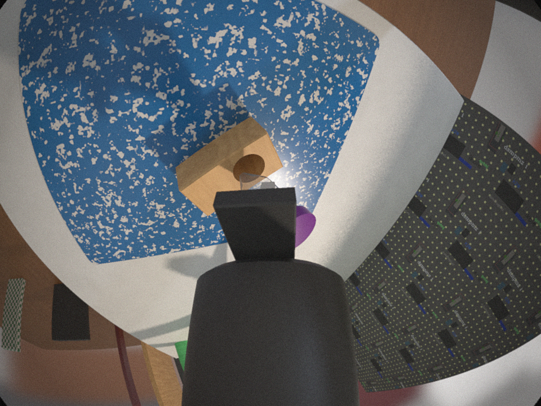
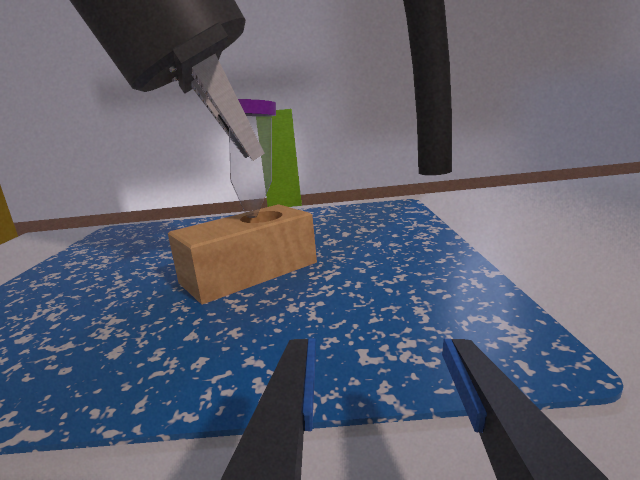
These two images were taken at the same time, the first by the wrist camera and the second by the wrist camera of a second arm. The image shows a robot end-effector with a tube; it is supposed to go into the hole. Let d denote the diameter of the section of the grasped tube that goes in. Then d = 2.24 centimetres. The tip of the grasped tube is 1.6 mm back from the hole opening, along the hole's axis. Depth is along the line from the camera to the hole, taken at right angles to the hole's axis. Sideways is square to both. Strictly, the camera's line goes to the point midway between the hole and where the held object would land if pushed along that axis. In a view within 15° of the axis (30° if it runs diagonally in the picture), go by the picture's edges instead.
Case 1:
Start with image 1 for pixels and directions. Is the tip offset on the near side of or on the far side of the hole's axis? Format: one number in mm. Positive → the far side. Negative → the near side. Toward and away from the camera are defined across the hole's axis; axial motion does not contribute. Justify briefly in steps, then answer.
Image 1: tip at (242, 176), hole at (249, 168)
Image 2: tip at (251, 216), hole at (261, 216)
Let g be the gap along the axis, d the offset away from image 1's camera, and s the offset to the right in image 1
s ≈ -6.5 mm
In image 1 it looks 1.8 mm out along the axis: 0.64 g + 0.76 d + 0.03 s = 1.8
In image 2 it looks 0.6 mm out along the axis: 0.97 g - 0.23 d + 0.11 s = 0.6
Solving: g = 1.6 mm, d = 1.2 mm
So: 1.2
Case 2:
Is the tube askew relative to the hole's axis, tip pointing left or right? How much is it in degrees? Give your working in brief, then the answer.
Tip at (242, 176)
50 mm back along its center line: (284, 220)
If it were straight, that would be at (273, 228)
The difference has a component of 12.8 px right
At about 1.83 px/mm, that's 12.8 / 1.83 = 7.0 mm
Its tail end leans asin(7.0 / 50) = 8° that way, so its tip points left
So: 8° left
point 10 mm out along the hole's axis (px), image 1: (254, 176)
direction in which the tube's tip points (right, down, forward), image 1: [-0.54, -0.57, 0.62]
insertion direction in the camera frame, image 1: [-0.42, -0.65, 0.63]
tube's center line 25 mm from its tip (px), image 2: (251, 171)
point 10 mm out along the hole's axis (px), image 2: (259, 199)
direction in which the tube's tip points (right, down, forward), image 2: [-0.02, 0.97, 0.23]
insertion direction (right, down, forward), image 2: [0.09, 0.95, 0.31]
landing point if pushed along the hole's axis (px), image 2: (252, 219)
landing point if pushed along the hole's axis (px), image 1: (242, 174)
